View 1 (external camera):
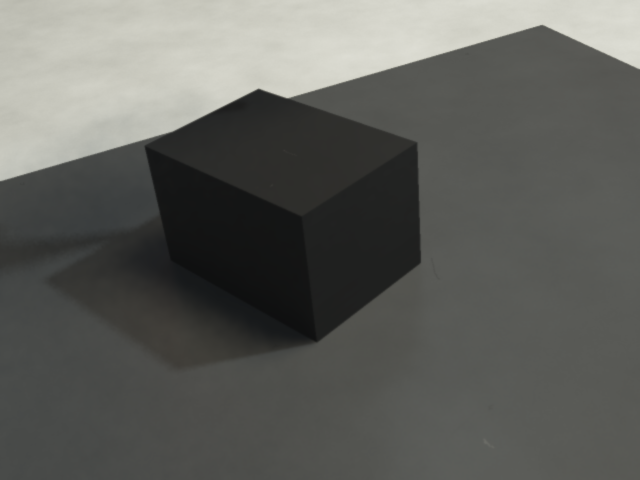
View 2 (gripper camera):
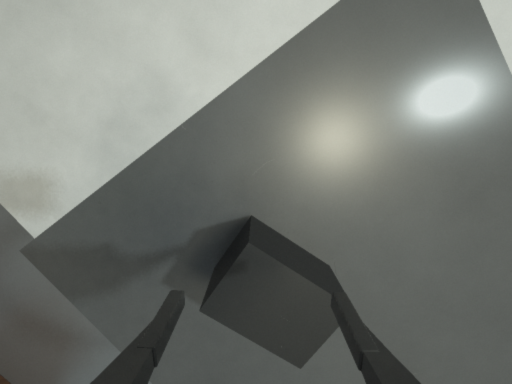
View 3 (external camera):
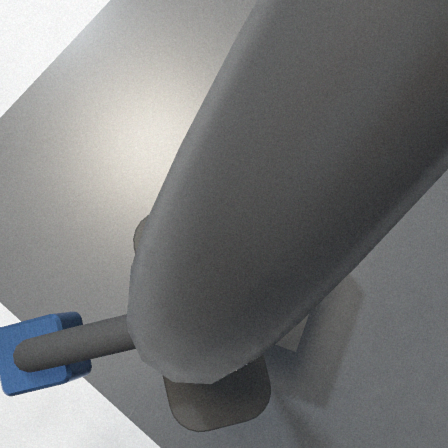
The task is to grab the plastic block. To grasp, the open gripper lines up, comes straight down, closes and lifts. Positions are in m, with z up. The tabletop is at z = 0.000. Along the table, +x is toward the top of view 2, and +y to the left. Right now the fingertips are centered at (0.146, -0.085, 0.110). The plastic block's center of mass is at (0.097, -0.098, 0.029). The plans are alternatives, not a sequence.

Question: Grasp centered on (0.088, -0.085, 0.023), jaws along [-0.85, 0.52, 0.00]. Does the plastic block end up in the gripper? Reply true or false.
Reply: false

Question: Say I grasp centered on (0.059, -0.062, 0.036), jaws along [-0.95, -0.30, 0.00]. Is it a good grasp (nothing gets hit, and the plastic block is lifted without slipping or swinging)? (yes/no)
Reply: no
